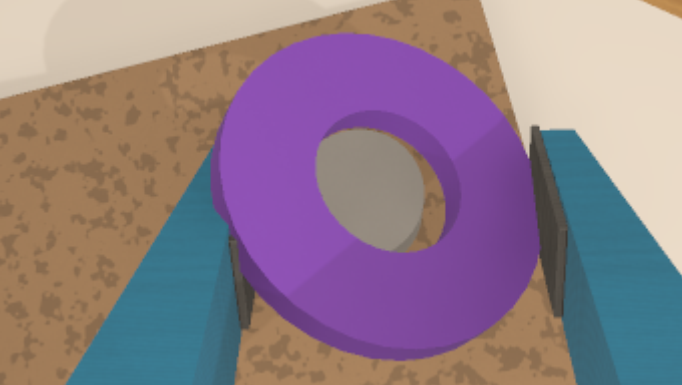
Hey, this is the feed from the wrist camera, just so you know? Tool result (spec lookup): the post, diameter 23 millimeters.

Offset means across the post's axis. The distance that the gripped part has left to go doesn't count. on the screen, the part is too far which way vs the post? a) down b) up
a

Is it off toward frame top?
No

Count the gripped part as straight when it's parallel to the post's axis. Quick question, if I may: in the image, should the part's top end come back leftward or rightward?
It should come back 24° leftward.

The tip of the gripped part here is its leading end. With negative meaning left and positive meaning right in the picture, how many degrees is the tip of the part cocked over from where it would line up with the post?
-24°

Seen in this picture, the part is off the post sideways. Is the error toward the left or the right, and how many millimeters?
Toward the right, 3.5 mm

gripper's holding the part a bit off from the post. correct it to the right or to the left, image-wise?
to the left

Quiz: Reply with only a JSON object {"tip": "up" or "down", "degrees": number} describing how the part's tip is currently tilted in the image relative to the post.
{"tip": "down", "degrees": 17}

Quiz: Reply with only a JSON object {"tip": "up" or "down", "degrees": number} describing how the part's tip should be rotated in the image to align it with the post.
{"tip": "up", "degrees": 17}

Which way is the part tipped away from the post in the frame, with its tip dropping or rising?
dropping
